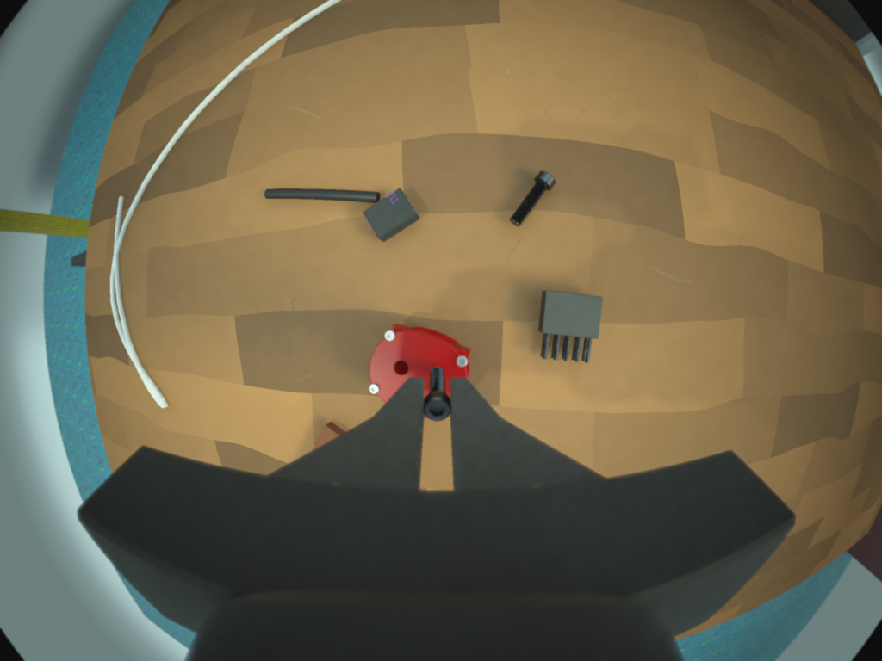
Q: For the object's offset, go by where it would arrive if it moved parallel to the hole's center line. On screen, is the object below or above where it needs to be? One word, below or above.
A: below
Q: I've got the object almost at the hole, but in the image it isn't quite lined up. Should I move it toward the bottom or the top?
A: top
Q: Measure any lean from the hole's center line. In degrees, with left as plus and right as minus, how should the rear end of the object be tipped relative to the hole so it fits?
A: +8°
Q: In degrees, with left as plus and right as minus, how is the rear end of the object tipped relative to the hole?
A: -8°
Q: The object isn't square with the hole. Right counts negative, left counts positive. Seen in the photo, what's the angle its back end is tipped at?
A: -8°
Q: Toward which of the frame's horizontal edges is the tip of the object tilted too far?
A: Toward the top edge
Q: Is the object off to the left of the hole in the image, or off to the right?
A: It's off to the right.
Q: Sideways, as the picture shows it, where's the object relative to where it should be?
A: Too far right
